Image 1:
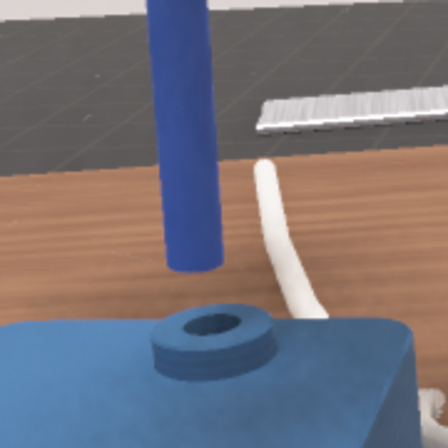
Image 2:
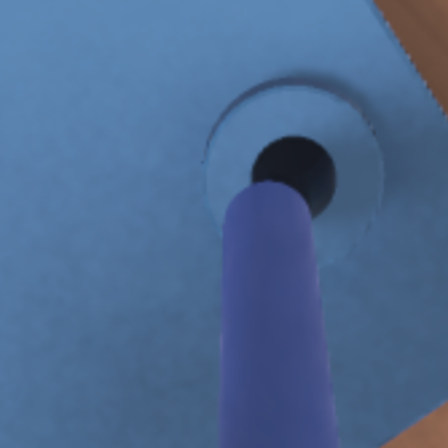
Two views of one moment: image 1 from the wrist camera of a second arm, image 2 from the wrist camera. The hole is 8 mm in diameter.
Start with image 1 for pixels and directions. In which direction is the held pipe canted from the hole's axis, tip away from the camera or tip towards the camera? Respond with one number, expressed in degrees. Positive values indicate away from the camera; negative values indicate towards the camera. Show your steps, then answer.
Tip at [195, 262]
30 mm back along its center line: [179, 42]
If it were straight, that would be at [165, 40]
The difference has a component of 2.5 px towards the camera
At about 1.29 px/mm, that's 2.5 / 1.29 = 1.9 mm
Its rear end leans asin(1.9 / 30) = 4° that way, so its tip points away from the camera
Answer: 4

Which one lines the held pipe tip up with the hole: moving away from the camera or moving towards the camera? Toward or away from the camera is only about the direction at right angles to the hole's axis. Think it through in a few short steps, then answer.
Image 1: tip at [195, 262], hole at [211, 324]
Image 2: tip at [267, 225], hole at [293, 179]
Let g be the gap along the axis, d the offset away from image 1's camera, and s the offset to the right in image 1
s ≈ -1.1 mm
In image 1 it looks 8.6 mm out along the axis: 0.94 g + 0.35 d = 8.6
In image 2 it looks 3.5 mm out along the axis: 0.22 g - 0.71 d + 0.67 s = 3.5
Solving: g = 10.2 mm, d = -2.8 mm
Answer: away

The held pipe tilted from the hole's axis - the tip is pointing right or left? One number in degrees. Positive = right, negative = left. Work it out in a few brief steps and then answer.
Tip at [195, 262]
30 mm back along its center line: [179, 42]
If it were straight, that would be at [165, 40]
The difference has a component of 13.6 px right
At about 8.0 px/mm, that's 13.6 / 8.0 = 1.7 mm
Its rear end leans asin(1.7 / 30) = 3° that way, so its tip points left
Answer: -3
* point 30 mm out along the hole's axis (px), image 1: [183, 112]
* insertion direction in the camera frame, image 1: [0.07, 0.95, 0.32]
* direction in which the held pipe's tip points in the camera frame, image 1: [0.00, 0.93, 0.37]
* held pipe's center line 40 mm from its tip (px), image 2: [278, 440]
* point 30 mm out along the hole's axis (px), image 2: [304, 270]
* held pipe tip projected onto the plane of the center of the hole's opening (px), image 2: [266, 197]
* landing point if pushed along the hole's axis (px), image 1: [205, 332]

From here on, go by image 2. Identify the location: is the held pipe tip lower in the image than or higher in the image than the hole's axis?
lower
